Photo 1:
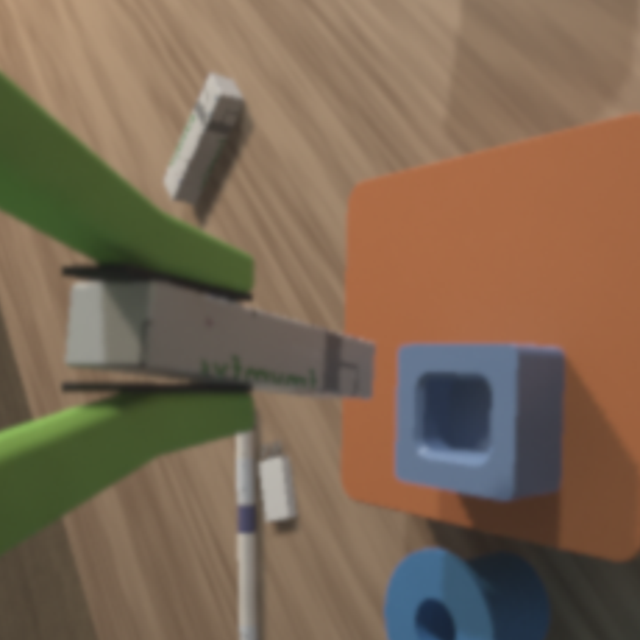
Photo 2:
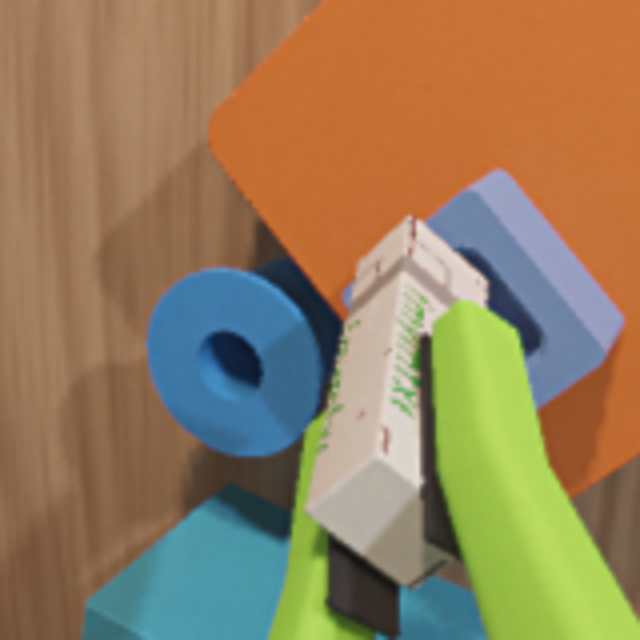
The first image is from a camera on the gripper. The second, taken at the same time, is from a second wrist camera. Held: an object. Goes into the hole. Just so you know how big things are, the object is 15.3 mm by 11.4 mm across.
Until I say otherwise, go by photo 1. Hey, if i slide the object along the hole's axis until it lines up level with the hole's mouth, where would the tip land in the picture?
(416, 372)

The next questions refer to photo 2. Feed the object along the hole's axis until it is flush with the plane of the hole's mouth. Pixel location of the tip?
(467, 238)

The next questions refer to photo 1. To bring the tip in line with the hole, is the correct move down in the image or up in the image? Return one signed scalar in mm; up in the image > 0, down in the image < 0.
-9.9

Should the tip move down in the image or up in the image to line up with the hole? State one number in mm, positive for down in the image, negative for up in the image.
9.9

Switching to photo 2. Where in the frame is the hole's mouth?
(469, 325)

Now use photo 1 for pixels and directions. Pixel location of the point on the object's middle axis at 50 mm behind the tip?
(150, 332)

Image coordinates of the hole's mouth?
(451, 417)

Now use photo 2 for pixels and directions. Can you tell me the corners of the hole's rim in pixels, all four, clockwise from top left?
(395, 305), (466, 248), (545, 346), (472, 399)

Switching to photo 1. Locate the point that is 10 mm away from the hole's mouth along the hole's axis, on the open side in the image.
(417, 418)

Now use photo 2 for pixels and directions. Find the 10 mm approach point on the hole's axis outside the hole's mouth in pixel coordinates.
(449, 345)

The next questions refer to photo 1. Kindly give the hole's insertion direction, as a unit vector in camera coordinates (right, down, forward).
[0.69, 0.00, 0.73]

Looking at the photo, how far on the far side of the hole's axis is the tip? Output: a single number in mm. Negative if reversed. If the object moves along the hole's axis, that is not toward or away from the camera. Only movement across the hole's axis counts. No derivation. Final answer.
10.9

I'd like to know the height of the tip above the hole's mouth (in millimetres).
20.7 mm

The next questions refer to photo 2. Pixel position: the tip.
(422, 272)

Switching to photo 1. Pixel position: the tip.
(342, 370)

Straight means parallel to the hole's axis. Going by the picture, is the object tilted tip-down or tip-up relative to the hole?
tip-down

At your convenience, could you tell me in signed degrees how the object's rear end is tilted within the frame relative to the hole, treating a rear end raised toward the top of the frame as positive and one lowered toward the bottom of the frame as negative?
+4.7°

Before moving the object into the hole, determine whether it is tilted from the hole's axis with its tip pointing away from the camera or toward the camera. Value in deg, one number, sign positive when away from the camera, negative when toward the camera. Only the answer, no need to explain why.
19.6

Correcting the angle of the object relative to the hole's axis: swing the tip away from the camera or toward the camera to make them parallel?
Toward

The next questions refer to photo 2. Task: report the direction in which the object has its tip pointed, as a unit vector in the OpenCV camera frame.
[0.06, -0.36, 0.93]

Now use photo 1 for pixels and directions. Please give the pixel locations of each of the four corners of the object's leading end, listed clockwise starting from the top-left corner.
(315, 345), (374, 344), (371, 397), (311, 395)
